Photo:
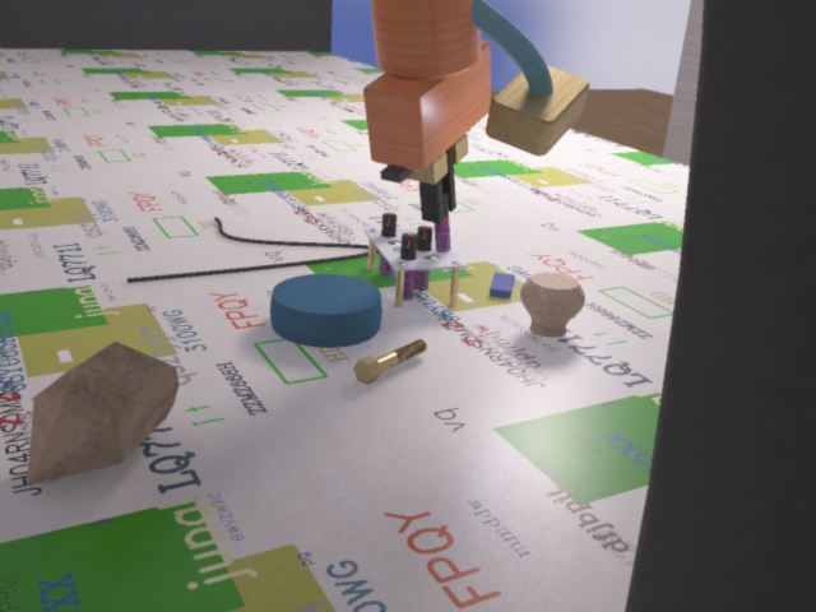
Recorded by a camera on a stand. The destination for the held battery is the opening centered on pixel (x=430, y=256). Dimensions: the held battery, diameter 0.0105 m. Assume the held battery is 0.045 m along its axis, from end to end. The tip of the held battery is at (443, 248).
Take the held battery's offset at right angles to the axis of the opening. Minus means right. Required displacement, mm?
7.9 mm
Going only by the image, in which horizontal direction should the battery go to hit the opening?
Leftward
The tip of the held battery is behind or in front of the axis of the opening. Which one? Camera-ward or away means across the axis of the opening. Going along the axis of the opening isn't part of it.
Behind
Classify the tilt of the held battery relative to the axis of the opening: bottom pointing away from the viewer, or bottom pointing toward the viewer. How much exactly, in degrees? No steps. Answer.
14° away
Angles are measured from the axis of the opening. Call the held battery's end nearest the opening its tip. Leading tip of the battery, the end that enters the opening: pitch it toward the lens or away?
Toward the lens
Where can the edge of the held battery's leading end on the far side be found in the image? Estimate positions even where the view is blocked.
(443, 244)
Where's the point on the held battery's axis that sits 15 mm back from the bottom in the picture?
(442, 230)
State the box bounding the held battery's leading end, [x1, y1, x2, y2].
[436, 244, 450, 252]
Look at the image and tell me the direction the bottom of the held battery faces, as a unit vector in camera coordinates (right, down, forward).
[0.08, 0.81, 0.59]
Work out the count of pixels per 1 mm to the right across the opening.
1.5
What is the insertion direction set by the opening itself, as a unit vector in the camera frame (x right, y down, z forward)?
[-0.06, 0.92, 0.38]
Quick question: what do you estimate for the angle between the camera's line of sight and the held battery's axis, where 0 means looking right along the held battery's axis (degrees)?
58
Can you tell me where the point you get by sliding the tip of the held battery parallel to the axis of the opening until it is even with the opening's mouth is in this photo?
(443, 250)
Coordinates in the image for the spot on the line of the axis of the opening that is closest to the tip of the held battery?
(431, 254)
